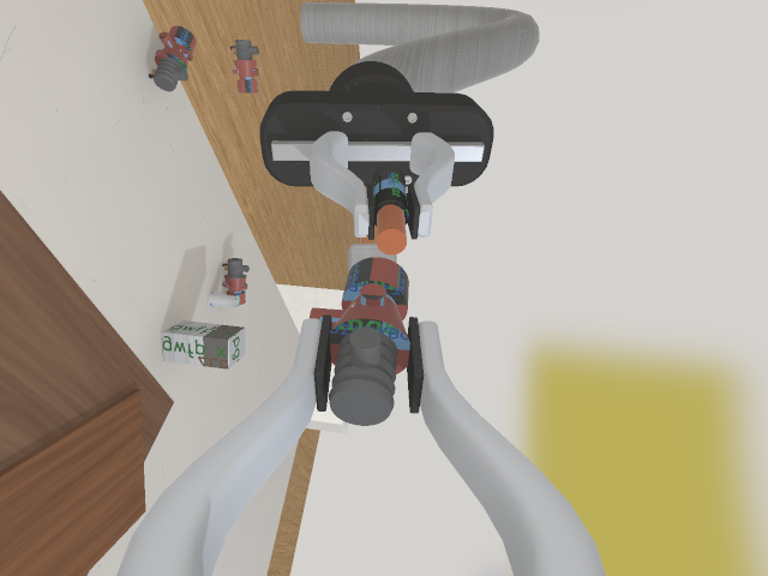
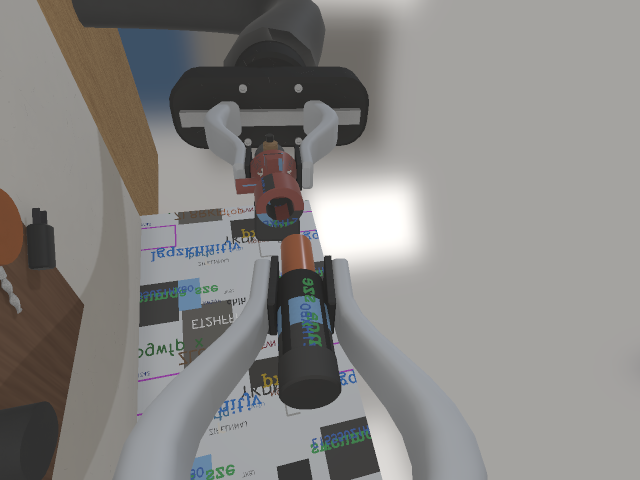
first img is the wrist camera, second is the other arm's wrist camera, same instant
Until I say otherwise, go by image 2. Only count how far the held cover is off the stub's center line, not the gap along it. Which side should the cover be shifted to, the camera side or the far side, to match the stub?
The far side, 1.0 mm.
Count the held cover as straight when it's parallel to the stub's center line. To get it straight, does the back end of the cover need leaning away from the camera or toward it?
Away from the camera
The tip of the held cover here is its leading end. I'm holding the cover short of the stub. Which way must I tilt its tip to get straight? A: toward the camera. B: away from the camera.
A
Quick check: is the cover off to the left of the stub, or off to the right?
It's off to the left.
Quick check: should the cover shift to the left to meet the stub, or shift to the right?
It should shift to the right.
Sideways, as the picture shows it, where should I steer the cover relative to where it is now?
Further right
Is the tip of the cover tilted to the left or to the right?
The tip is tilted to the right.
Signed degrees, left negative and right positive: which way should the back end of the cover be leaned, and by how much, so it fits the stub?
+5°
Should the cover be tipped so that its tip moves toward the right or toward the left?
Its tip should move toward the left.
